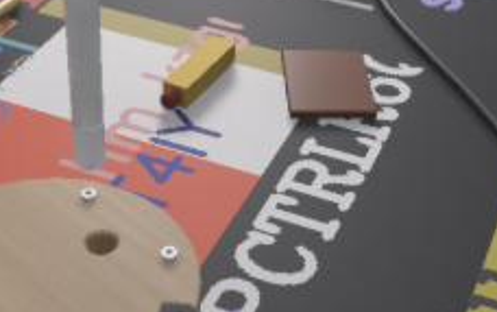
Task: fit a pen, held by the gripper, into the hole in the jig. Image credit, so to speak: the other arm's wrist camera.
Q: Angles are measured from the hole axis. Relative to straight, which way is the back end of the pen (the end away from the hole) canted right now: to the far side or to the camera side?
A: Far side
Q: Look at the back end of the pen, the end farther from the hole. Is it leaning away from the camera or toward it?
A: Away
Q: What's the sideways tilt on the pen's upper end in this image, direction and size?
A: Right, 2°
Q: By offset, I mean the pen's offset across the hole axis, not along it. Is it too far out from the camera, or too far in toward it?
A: Too far out from the camera, 2 mm.
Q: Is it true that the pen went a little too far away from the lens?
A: Yes
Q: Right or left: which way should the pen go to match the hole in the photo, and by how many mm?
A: Right, 1 mm
